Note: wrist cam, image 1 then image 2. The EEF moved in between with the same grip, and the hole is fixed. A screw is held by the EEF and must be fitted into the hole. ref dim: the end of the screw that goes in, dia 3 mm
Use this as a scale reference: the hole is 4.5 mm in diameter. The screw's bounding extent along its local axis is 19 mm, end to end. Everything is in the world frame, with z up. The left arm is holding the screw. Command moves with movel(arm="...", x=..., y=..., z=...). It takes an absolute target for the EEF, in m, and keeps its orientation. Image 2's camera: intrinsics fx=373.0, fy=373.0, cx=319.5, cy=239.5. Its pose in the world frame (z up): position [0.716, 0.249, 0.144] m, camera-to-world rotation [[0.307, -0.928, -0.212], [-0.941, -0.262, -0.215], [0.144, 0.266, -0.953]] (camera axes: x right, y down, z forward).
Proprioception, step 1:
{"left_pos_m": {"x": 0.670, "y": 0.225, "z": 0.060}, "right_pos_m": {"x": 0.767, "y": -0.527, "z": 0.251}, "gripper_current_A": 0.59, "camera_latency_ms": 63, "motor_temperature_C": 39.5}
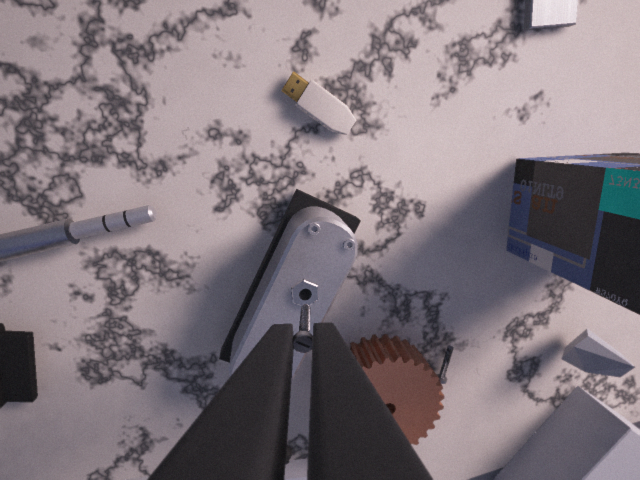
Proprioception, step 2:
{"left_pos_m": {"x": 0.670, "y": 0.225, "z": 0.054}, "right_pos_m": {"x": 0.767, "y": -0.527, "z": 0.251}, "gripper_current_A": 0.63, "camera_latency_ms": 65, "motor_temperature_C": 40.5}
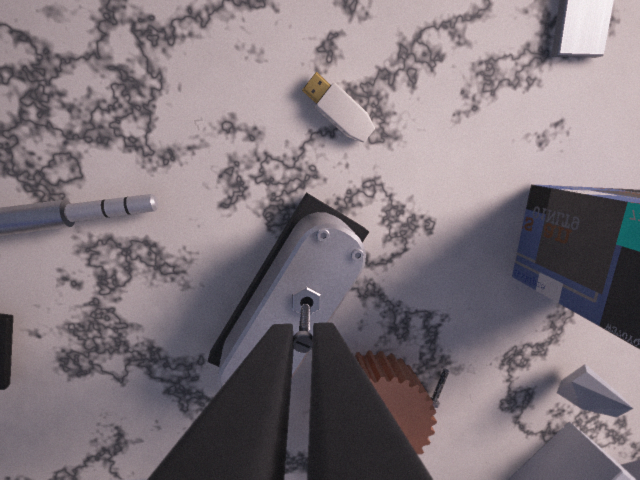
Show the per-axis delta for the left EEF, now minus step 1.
{"x": 0.000, "y": 0.000, "z": -0.006}
